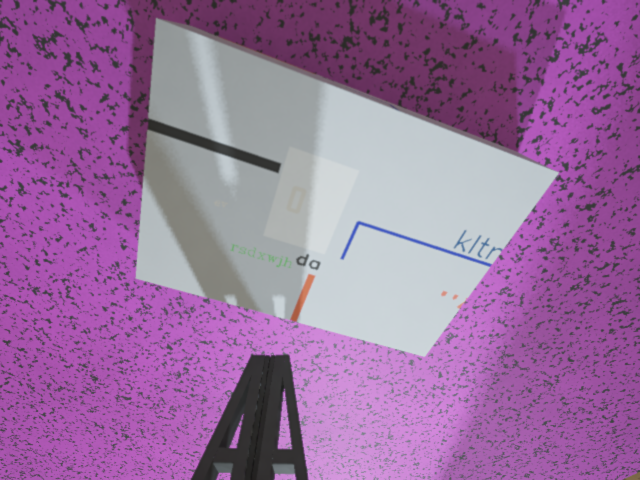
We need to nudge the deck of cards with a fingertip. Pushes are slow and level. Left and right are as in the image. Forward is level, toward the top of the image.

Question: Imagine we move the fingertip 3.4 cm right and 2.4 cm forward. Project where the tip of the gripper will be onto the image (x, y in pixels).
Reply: (379, 304)

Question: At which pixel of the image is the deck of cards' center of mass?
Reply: (325, 216)

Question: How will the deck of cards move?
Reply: It slides, and turns counterclockwise by about 20° (seen from above).
